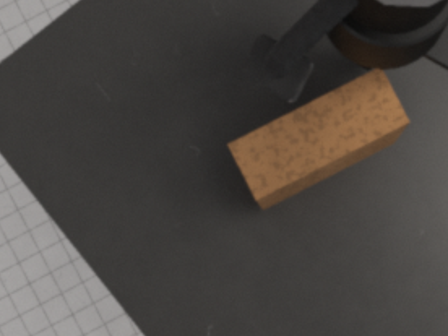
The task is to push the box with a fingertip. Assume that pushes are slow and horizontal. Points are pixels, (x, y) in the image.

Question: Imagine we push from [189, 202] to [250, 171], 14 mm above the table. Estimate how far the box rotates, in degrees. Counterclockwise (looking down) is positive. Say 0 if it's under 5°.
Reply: 0
